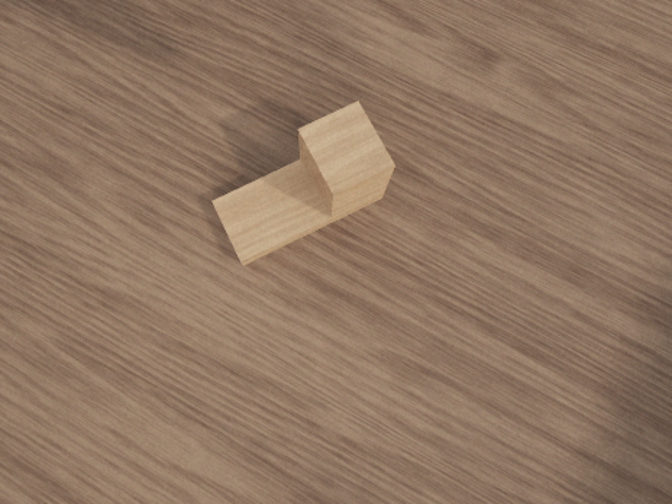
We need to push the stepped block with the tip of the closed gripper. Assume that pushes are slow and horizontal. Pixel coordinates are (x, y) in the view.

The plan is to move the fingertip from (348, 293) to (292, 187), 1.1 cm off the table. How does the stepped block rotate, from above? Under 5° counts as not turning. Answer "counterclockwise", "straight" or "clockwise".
clockwise
